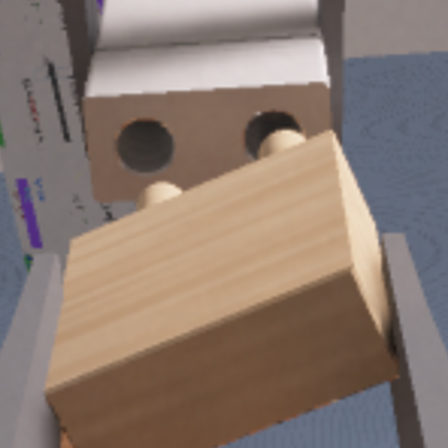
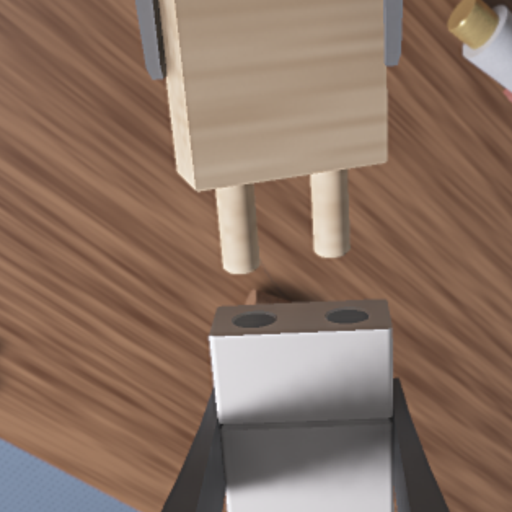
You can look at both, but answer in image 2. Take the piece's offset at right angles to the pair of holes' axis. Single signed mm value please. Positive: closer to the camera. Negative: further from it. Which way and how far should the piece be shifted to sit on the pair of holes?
0.7

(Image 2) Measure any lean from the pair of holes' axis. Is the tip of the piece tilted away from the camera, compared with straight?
Yes

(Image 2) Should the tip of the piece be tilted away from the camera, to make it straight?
No

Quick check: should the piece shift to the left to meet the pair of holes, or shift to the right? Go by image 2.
It should shift to the right.

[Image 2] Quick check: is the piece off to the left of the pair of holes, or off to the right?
It's off to the left.

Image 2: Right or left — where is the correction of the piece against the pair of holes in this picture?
Right

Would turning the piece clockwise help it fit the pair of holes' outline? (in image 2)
Yes.

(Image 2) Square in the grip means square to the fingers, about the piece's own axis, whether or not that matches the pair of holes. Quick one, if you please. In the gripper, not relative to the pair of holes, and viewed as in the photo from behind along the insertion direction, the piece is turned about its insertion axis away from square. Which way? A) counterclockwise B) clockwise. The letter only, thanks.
A

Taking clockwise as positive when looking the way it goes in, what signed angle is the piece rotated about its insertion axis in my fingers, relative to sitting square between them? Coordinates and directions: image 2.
-20.7°
